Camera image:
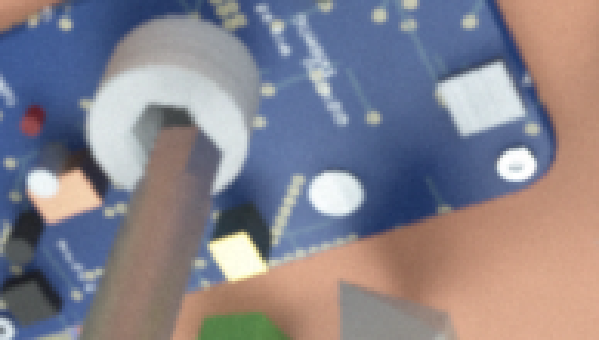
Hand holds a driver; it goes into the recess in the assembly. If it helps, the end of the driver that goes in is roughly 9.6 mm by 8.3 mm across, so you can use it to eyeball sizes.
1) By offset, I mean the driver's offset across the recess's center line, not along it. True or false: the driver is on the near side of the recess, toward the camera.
True

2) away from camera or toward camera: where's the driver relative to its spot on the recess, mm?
toward camera, 5.4 mm

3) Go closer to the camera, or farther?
Farther.

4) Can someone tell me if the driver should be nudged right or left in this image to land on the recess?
It should be nudged left.

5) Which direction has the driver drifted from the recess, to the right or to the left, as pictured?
It has drifted to the right.

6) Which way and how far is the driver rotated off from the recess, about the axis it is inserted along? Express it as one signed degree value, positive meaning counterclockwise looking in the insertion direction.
+12°

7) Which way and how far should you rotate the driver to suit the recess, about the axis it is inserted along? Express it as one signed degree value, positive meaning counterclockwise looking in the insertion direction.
-12°

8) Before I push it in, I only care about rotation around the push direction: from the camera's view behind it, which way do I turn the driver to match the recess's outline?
Clockwise
